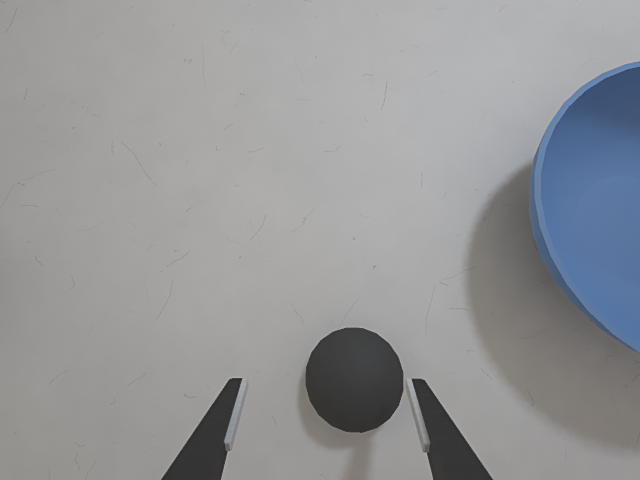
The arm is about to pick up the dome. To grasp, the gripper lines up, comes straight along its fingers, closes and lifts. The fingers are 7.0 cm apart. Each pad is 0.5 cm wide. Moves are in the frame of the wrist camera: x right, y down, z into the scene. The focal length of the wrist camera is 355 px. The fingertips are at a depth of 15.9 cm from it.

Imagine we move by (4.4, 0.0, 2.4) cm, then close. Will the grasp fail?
Yes.
